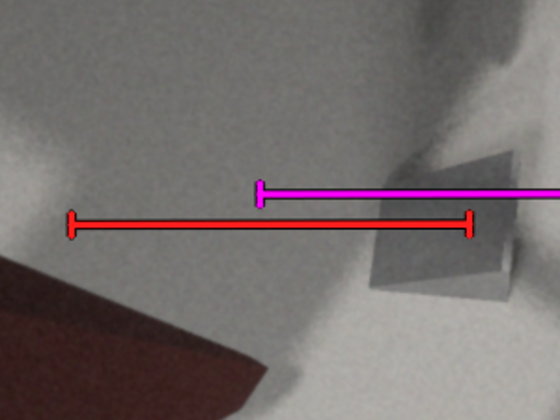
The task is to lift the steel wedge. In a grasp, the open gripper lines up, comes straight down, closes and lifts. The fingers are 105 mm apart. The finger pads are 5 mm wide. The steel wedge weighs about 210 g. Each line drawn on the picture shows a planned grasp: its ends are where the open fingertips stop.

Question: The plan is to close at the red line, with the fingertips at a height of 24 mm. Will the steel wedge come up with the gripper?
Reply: No
